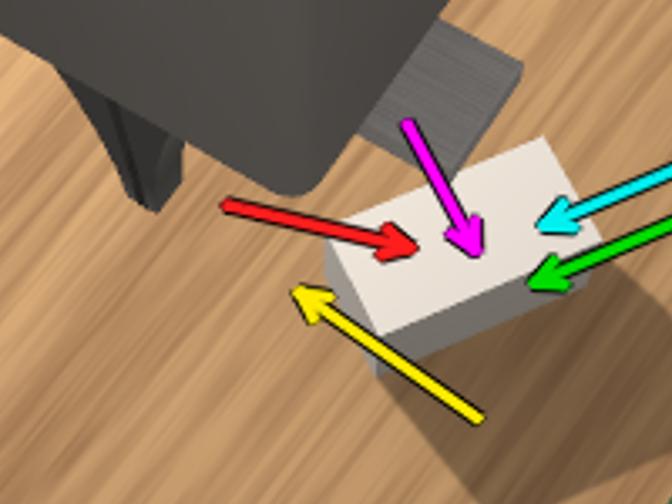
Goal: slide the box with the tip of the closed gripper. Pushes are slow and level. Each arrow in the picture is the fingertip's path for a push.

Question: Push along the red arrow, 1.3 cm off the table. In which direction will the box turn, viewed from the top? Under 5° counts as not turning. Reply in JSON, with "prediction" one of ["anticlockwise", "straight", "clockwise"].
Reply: {"prediction": "anticlockwise"}
